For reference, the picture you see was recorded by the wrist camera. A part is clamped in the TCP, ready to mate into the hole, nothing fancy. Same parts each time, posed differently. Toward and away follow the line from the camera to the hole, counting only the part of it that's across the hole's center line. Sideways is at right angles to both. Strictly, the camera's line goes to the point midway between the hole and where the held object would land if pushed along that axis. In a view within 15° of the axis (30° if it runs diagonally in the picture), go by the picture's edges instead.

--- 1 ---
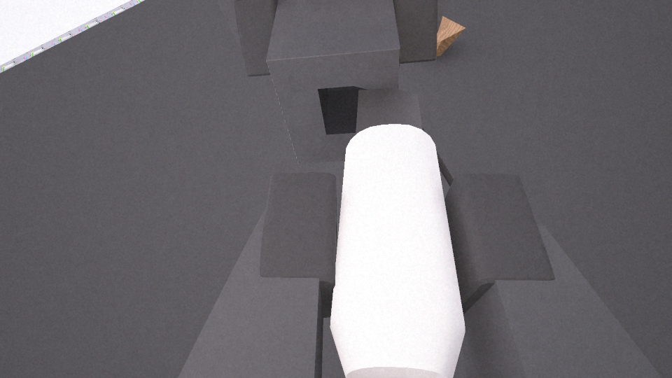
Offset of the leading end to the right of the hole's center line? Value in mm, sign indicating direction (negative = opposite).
9.0
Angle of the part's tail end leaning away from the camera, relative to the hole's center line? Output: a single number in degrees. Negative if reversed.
-7
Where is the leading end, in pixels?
[388, 114]
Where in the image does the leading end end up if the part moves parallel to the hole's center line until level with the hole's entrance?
[388, 110]

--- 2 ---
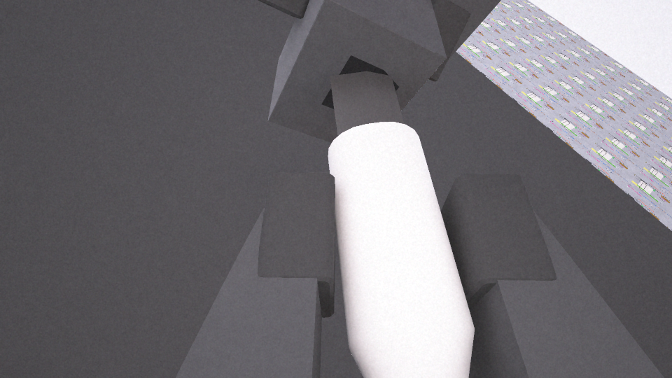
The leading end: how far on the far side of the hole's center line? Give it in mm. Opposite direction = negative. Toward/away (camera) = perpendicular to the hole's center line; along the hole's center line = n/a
0.0
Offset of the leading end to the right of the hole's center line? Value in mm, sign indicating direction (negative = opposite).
-0.1
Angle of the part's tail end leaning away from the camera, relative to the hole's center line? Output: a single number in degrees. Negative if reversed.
4
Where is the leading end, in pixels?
[361, 96]
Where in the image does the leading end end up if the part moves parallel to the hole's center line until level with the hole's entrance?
[361, 92]

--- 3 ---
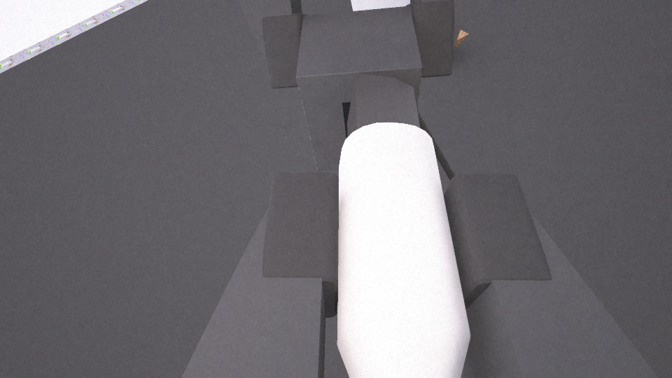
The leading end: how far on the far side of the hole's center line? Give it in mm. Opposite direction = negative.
-9.0
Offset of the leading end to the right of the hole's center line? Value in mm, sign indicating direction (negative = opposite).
2.3
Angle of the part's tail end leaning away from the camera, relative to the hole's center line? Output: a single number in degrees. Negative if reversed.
0
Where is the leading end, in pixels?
[379, 101]
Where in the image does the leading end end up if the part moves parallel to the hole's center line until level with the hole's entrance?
[378, 94]

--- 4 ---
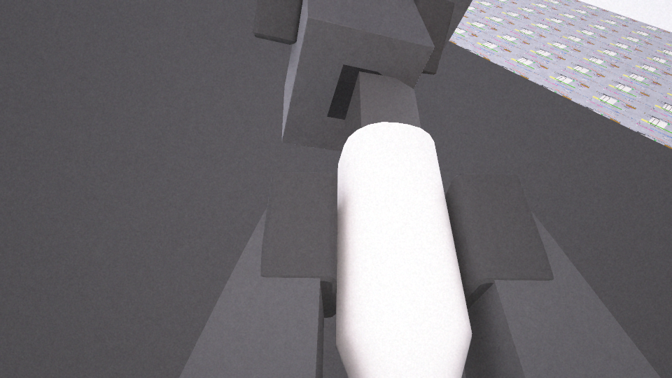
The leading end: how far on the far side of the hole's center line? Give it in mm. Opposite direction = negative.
-0.6
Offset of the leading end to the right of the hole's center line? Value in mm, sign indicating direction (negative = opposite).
3.7
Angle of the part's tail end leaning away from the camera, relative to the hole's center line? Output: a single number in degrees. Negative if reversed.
3
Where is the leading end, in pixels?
[379, 101]
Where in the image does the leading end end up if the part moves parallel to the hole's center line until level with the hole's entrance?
[377, 91]

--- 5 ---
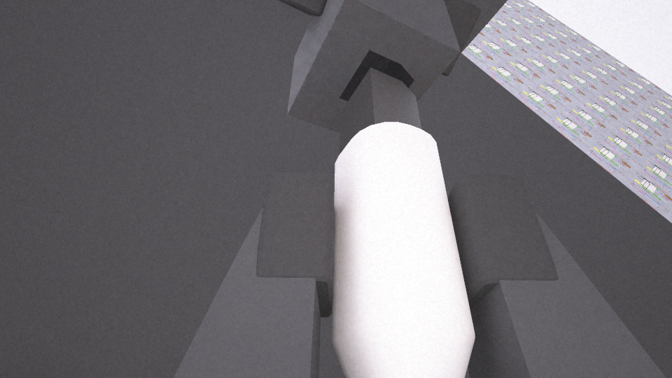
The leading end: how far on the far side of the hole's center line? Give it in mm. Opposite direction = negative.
-0.1
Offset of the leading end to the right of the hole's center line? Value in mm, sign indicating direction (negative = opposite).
-0.1
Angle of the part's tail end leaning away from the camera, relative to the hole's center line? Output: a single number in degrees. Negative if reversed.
0
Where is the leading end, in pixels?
[379, 101]
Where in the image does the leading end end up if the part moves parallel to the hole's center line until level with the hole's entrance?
[377, 85]

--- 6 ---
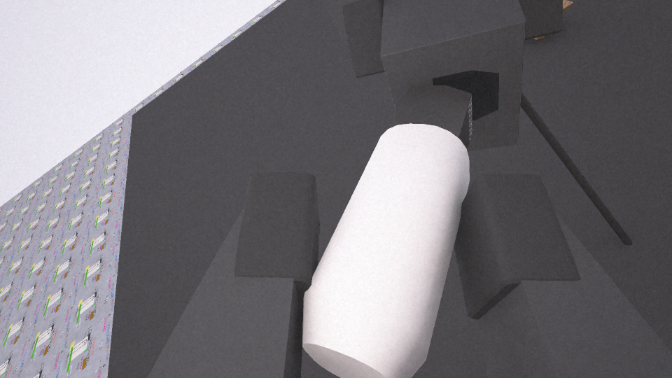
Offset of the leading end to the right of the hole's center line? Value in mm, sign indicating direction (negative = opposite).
-5.6
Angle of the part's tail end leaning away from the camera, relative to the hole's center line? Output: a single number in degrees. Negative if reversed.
-7
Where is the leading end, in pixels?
[442, 112]
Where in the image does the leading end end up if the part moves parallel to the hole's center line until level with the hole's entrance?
[441, 101]

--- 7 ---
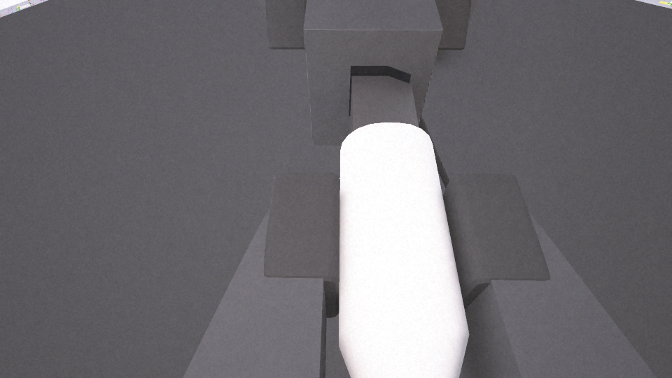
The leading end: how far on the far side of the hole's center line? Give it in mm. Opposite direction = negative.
0.0
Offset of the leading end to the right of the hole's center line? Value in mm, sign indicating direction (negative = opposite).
0.0
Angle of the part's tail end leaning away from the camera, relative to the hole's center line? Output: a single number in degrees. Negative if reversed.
0
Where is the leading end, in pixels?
[379, 101]
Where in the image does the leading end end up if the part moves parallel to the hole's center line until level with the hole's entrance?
[378, 92]

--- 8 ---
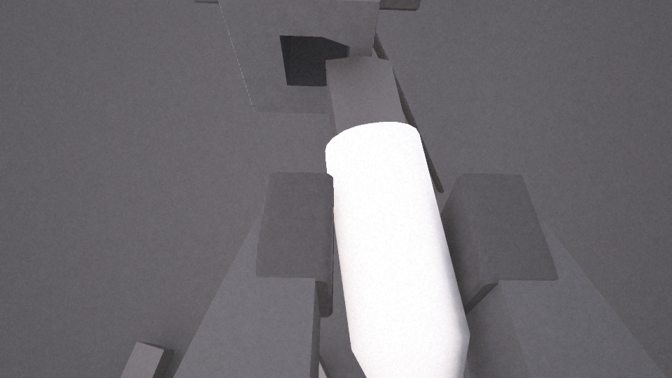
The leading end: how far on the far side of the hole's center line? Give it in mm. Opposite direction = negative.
2.2
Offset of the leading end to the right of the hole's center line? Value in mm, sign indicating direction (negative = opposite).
8.7
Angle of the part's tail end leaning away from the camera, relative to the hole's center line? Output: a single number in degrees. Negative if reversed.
0
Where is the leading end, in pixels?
[356, 79]
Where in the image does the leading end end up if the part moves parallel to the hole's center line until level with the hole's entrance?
[356, 72]
